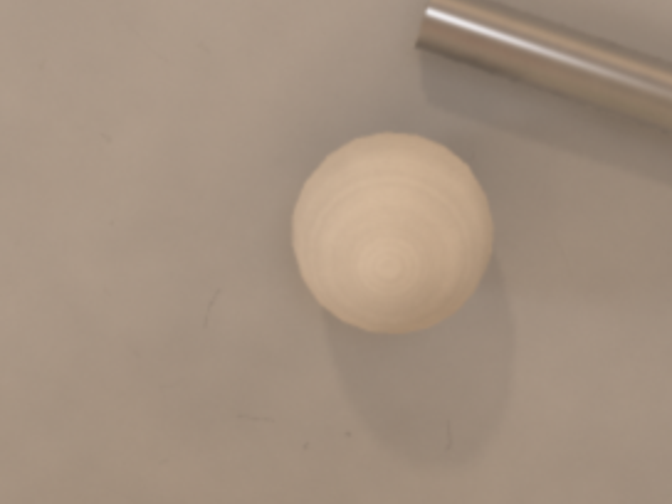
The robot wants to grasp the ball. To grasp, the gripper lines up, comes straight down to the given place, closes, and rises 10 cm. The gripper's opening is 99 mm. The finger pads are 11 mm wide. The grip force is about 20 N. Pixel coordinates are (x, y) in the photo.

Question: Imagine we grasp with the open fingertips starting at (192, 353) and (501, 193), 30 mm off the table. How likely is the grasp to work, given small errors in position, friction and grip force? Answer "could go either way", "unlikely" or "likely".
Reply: likely
